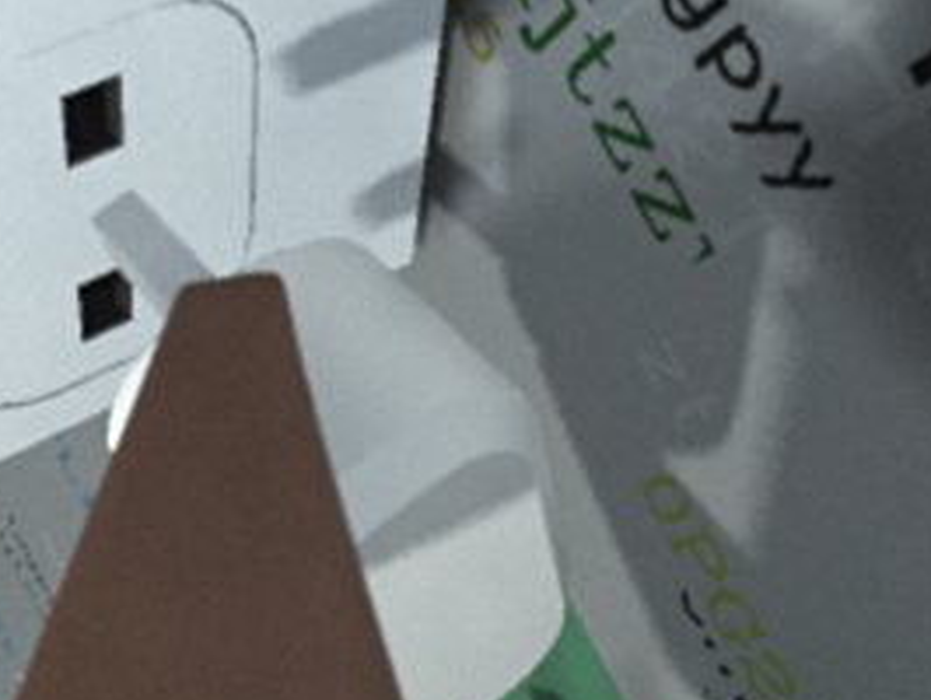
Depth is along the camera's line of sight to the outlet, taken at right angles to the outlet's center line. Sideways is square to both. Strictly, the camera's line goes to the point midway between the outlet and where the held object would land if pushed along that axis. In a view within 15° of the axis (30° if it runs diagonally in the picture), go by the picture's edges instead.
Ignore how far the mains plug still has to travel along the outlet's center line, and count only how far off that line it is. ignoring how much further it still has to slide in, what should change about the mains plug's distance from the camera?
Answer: make it closer
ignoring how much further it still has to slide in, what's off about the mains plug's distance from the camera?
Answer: it's too far
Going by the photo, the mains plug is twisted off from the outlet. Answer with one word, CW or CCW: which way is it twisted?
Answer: CCW
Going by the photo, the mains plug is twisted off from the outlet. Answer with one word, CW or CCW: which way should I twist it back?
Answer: CW
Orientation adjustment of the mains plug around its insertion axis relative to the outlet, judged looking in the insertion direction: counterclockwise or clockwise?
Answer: clockwise
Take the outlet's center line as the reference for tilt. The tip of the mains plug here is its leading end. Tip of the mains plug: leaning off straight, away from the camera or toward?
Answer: Away
